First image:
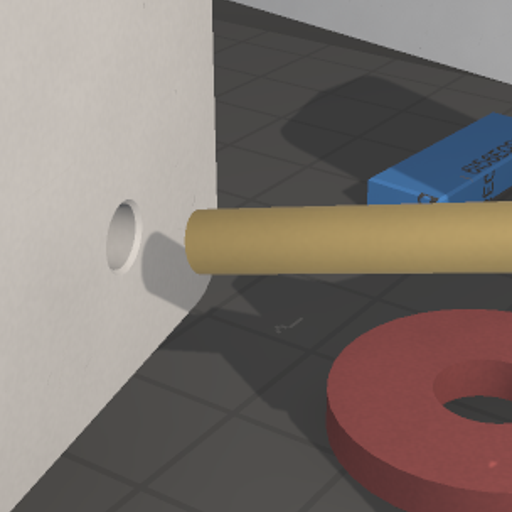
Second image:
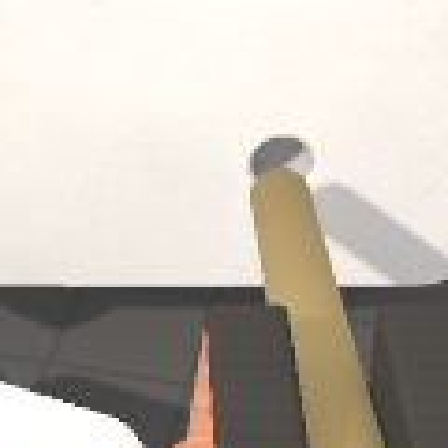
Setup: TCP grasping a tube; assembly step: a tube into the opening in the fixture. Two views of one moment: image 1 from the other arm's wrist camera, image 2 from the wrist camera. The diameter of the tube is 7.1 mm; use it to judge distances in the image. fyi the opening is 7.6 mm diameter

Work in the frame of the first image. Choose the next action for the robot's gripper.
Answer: Tilt the tube's back end 10° down in the image and 6° farther from the camera, pivoting on its tip. Shift the tube 1.0 mm down in the image and 2.0 mm farther from the camera. Then push it straight in.
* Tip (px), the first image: (200, 241)
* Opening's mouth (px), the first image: (124, 237)
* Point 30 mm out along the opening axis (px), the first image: (378, 282)
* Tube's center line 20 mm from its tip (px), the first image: (372, 239)
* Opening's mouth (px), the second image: (282, 166)
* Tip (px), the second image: (280, 196)
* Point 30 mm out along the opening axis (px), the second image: (307, 312)
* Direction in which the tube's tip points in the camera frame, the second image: [0.01, -0.34, 0.94]
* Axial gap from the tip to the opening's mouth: 9.9 mm
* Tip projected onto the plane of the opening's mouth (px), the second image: (273, 153)
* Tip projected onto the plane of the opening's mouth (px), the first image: (118, 227)
